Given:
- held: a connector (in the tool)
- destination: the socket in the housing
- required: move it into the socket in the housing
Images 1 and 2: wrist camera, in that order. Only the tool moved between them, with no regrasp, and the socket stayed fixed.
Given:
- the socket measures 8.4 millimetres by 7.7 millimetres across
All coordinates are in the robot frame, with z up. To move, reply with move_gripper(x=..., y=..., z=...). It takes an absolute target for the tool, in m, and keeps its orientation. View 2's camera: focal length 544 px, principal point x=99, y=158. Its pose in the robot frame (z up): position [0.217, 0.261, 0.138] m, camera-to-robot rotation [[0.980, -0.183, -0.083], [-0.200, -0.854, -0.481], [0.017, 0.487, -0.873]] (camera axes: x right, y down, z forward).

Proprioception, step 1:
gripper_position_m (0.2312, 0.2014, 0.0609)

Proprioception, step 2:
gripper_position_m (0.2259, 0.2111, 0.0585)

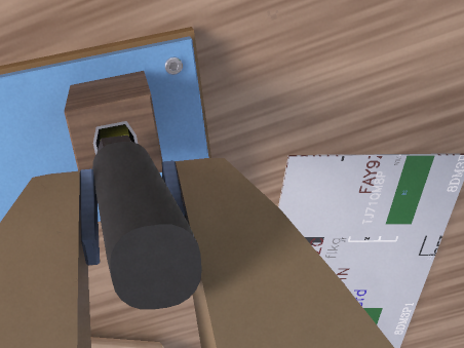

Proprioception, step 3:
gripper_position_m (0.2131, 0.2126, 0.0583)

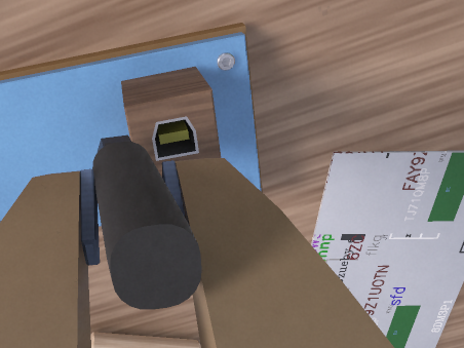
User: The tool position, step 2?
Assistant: (0.2259, 0.2111, 0.0585)
